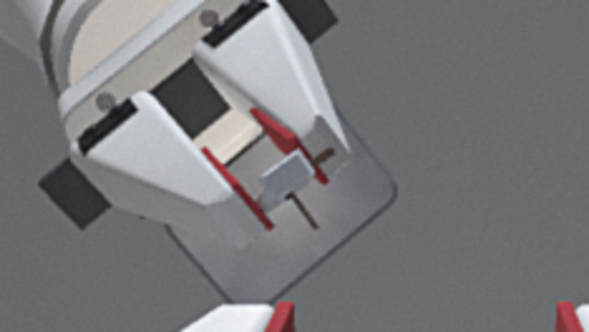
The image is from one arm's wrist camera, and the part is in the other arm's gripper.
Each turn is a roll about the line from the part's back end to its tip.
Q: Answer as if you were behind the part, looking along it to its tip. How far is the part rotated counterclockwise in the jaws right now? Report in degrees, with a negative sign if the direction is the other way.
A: 4
